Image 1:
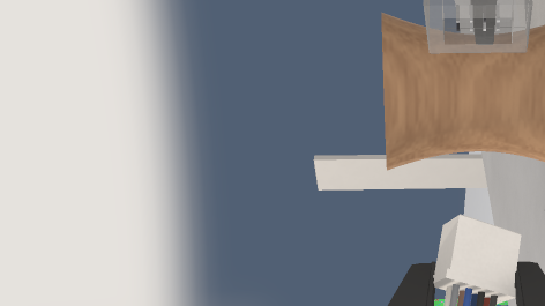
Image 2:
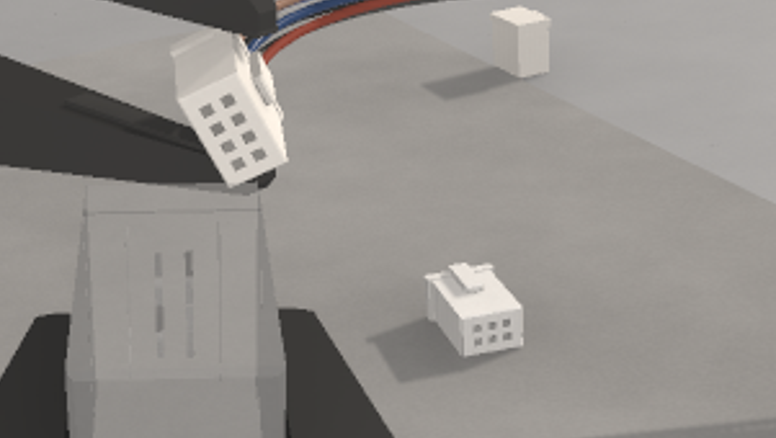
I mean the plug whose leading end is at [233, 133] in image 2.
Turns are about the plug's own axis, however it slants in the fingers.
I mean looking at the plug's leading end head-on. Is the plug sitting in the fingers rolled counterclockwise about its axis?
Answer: yes

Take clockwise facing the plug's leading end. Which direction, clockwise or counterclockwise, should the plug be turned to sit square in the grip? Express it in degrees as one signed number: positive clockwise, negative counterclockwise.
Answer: 27

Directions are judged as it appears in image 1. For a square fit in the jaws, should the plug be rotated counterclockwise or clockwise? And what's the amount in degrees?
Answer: counterclockwise, 27 degrees

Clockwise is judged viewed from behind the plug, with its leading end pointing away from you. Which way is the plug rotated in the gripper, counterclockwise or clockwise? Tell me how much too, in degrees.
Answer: clockwise, 27 degrees
